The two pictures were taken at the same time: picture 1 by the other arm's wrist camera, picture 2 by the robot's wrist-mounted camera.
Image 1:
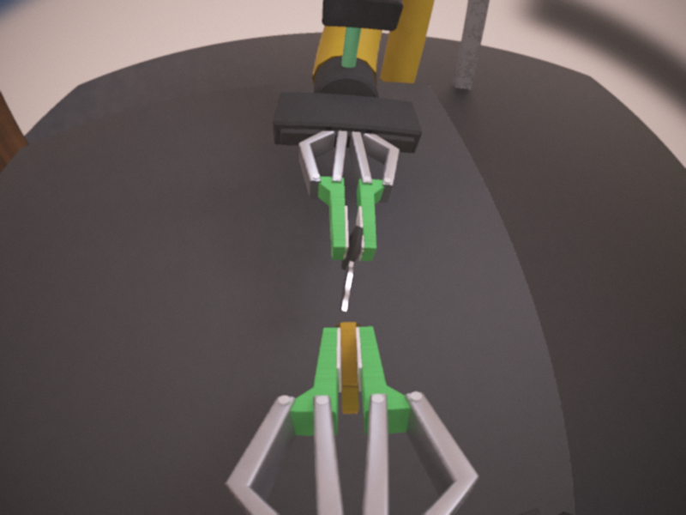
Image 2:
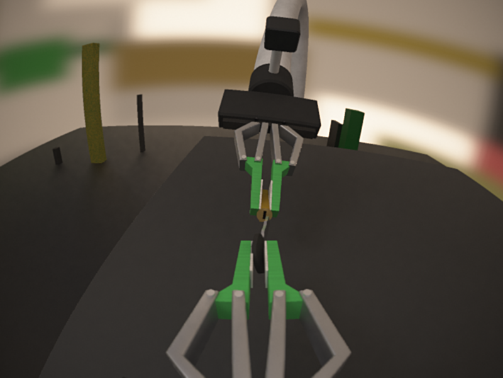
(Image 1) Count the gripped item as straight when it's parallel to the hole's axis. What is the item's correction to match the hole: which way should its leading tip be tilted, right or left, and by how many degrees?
Right, 8 degrees

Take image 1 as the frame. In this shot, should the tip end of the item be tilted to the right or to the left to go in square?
It should be tilted to the right.

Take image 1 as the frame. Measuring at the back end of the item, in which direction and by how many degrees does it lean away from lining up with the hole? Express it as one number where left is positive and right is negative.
-8°

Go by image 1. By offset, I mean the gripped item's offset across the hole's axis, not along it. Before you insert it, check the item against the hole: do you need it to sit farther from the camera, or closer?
Farther

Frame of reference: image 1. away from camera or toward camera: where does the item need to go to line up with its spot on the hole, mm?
away from camera, 2 mm

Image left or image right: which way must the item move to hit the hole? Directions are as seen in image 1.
Image right

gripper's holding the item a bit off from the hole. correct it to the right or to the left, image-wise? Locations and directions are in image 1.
to the right

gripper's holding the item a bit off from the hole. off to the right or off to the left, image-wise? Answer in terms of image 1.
to the left

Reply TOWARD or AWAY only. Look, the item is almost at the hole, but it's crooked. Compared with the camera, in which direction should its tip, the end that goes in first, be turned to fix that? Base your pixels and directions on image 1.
AWAY

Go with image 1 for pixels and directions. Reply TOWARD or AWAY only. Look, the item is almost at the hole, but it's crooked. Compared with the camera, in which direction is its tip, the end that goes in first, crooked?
TOWARD
